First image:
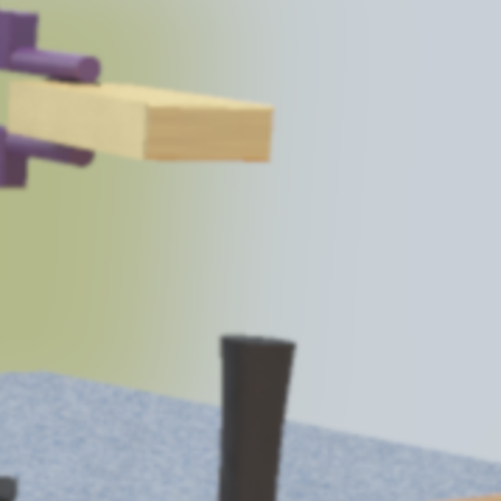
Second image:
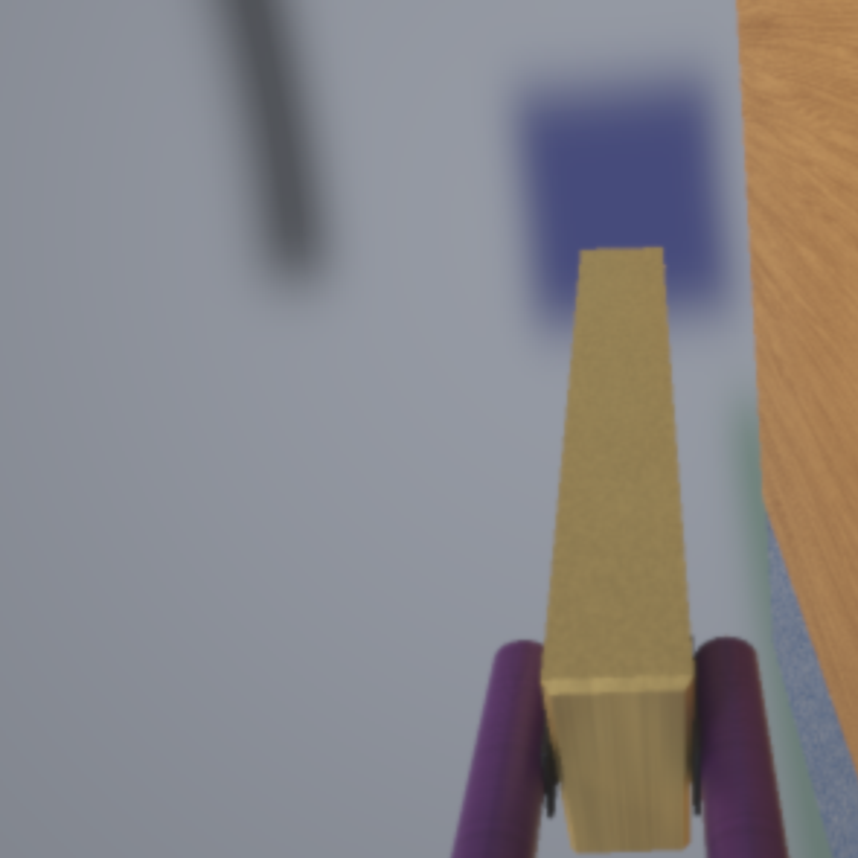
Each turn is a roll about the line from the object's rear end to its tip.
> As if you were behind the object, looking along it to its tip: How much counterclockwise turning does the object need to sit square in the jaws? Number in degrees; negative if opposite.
0
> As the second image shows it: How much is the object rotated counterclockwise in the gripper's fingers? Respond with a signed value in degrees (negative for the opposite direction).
0
